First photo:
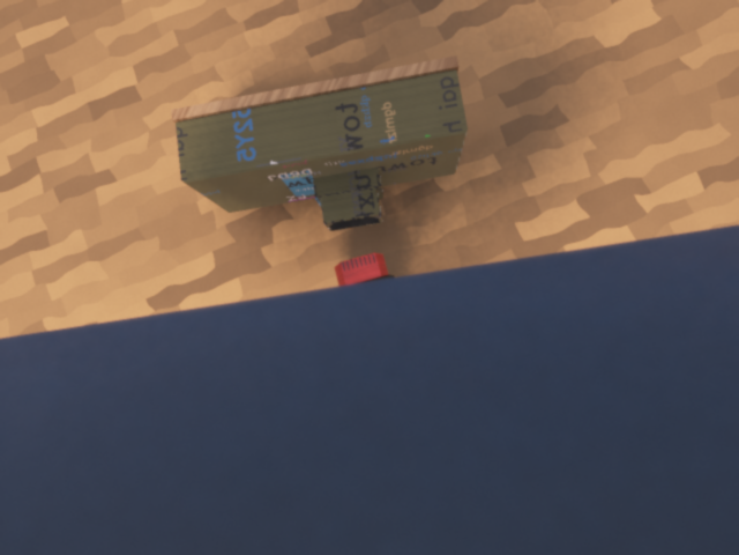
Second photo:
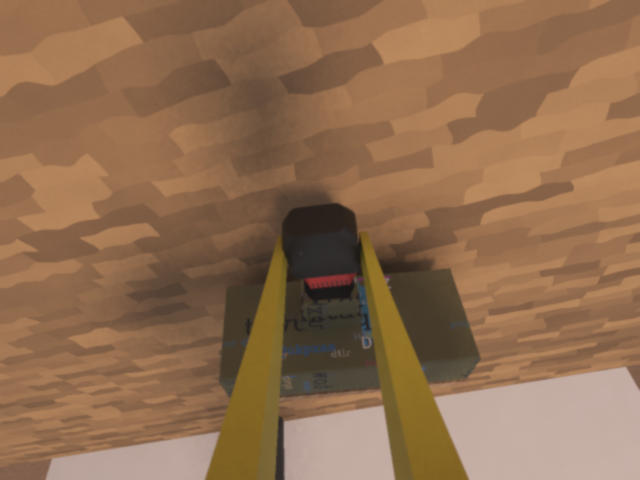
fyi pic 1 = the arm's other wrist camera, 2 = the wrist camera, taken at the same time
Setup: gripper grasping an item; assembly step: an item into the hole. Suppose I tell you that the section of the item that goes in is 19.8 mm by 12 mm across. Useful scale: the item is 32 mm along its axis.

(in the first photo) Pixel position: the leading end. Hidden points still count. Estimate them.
(358, 261)
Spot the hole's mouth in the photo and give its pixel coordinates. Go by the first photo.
(354, 223)
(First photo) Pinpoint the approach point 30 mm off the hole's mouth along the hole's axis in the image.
(364, 295)
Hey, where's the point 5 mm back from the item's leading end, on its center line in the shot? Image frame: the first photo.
(361, 273)
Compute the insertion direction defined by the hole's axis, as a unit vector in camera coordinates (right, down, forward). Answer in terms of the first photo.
[-0.15, -0.98, 0.13]
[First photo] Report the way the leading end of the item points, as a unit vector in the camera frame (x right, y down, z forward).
[-0.25, -0.94, 0.22]
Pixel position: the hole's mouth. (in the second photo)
(329, 285)
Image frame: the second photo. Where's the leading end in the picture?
(329, 272)
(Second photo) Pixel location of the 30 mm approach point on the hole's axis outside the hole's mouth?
(327, 238)
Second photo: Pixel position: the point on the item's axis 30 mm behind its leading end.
(317, 223)
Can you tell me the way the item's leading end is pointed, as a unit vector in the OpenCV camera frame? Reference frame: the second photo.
[0.15, 0.55, 0.82]
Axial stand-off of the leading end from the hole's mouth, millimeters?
17 mm
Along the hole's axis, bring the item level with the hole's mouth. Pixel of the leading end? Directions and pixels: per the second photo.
(330, 295)
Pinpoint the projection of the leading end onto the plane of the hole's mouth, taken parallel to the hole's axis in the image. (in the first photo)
(352, 220)
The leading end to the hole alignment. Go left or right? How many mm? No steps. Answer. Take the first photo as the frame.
0 mm
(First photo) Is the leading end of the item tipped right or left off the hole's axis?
left
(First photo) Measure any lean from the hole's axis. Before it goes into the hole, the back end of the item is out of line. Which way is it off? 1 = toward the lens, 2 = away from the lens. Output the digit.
1
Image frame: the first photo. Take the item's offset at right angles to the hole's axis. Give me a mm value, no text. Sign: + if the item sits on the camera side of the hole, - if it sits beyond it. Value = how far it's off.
5
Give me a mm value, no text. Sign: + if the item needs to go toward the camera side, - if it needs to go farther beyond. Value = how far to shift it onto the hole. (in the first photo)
-5
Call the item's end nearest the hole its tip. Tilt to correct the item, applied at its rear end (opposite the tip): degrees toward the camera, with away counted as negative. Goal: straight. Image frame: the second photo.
-5°
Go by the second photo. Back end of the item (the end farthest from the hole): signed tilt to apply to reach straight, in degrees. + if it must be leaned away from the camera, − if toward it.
5°
